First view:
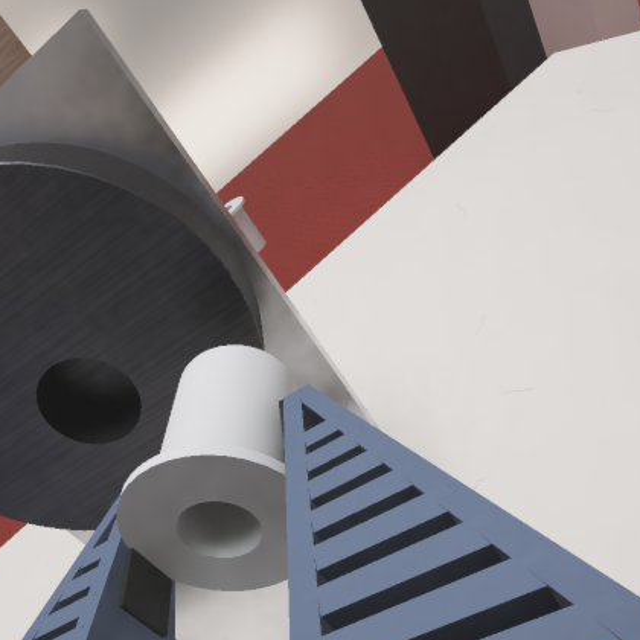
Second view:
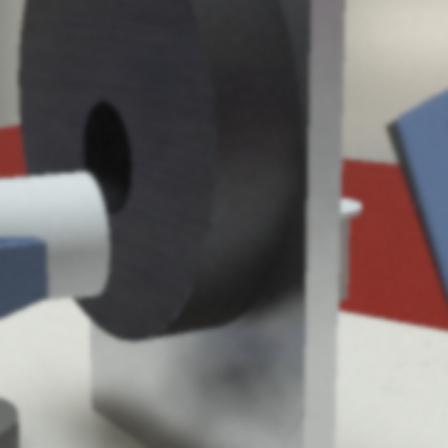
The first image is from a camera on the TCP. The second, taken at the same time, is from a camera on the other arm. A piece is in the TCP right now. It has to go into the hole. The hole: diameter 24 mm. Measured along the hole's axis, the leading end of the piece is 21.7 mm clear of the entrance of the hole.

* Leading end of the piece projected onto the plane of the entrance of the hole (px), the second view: (193, 220)
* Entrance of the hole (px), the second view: (106, 157)
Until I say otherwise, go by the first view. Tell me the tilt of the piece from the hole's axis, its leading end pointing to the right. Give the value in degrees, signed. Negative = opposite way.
+4
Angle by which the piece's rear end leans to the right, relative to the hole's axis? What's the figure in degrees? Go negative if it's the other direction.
-4
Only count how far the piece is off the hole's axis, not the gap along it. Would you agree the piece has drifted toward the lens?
Yes
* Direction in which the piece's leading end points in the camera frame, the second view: [0.93, -0.11, 0.34]
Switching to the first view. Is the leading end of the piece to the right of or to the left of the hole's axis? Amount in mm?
Right, 29.5 mm
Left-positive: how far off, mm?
-29.5 mm
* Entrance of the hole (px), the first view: (89, 403)
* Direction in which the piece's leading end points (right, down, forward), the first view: [0.07, -0.64, 0.76]
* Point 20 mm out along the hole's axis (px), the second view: (18, 166)
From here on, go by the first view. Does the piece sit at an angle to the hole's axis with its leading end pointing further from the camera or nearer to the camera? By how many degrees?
Nearer, 5°
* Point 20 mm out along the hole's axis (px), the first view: (70, 457)
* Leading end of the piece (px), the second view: (89, 234)
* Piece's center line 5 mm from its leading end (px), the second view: (62, 236)
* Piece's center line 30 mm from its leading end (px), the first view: (220, 518)
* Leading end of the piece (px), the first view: (237, 395)
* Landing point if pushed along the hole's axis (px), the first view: (236, 341)
